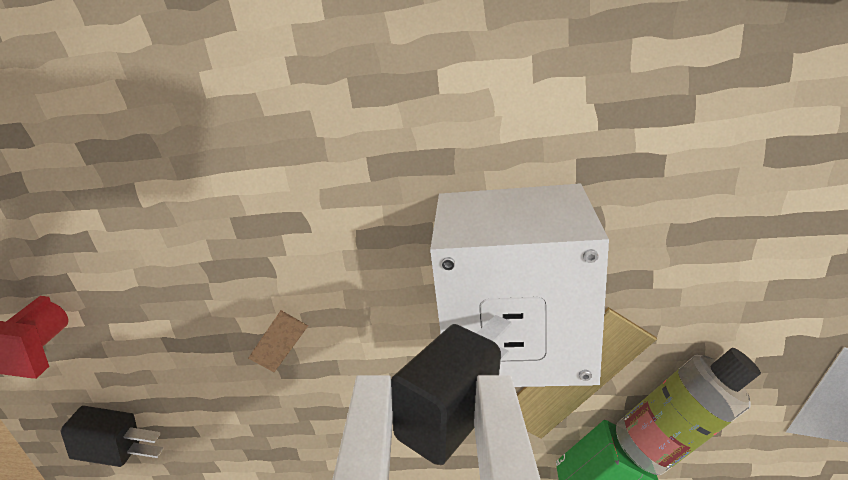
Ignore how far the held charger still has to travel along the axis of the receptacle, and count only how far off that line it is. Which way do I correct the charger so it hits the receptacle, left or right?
right
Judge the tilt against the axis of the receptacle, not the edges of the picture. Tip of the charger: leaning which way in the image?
Right
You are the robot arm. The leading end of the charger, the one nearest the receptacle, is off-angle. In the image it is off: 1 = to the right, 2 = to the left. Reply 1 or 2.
1
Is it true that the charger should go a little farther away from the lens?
Yes
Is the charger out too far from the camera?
No
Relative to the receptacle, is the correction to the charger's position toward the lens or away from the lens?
Away from the lens
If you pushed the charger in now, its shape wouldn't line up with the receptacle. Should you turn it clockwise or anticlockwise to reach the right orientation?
Turn it anticlockwise.
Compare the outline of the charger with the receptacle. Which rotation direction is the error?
Clockwise
